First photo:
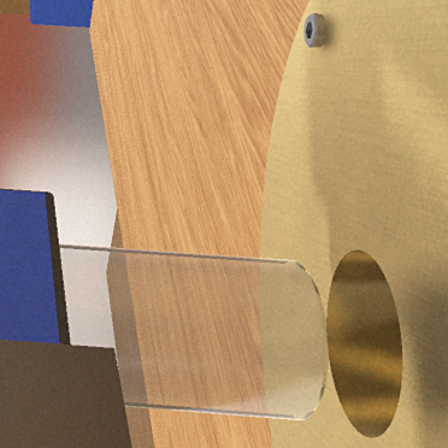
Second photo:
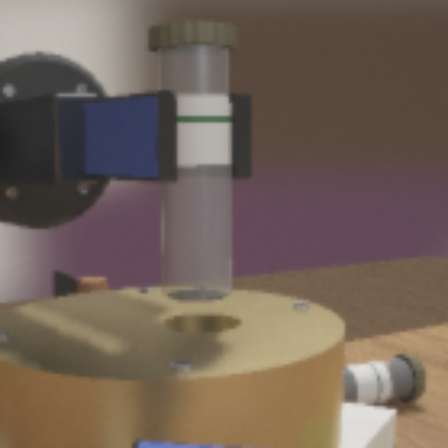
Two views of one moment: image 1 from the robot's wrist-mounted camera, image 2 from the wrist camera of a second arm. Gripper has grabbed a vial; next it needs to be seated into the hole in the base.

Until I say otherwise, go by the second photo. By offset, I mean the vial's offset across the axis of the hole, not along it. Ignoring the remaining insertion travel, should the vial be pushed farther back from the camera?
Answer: No.
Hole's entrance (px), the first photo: (361, 340)
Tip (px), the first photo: (302, 338)
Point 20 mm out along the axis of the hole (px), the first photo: (220, 330)
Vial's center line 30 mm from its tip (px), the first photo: (91, 323)
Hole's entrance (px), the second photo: (201, 322)
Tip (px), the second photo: (197, 295)
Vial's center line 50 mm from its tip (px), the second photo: (194, 135)
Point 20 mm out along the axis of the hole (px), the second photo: (200, 260)
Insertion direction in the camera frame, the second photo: [0.02, 0.98, 0.19]
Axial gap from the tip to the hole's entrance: 8.8 mm
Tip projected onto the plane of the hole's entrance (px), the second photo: (197, 322)
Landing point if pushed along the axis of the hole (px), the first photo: (364, 343)

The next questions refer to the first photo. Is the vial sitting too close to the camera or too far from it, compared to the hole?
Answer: Too close
